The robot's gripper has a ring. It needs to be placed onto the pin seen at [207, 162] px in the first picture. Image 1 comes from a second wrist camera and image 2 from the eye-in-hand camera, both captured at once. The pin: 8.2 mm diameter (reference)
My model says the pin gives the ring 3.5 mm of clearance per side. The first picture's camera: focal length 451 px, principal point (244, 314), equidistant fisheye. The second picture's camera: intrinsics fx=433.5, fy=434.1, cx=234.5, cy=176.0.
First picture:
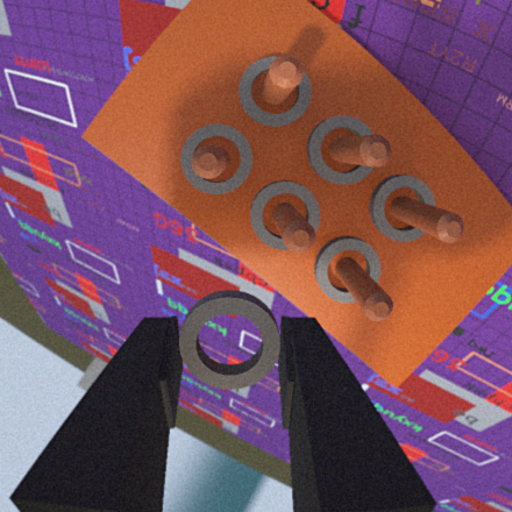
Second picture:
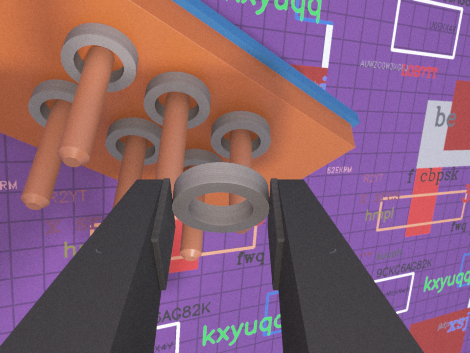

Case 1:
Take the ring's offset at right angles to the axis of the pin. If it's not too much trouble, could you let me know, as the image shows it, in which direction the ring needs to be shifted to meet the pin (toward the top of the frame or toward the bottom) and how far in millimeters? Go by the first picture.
Toward the top of the frame, 40 mm

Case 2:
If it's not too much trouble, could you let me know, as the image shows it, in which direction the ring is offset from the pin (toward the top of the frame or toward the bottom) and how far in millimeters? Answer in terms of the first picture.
Toward the bottom of the frame, 40 mm

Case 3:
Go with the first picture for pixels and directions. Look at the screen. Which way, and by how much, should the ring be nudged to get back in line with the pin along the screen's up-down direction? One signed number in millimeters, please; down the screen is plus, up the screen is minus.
-40 mm

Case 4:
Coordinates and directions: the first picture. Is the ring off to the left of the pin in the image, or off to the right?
It's off to the right.
